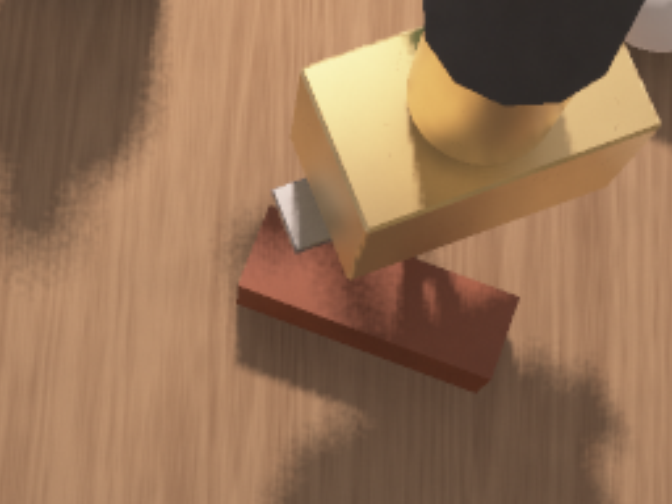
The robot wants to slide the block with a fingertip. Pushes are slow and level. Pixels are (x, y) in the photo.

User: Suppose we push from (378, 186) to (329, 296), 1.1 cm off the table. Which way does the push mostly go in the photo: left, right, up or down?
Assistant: down

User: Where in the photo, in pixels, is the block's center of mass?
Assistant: (374, 300)

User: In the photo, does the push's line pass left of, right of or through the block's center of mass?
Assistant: Left of it

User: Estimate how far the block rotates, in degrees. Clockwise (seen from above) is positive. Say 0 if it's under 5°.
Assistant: -26
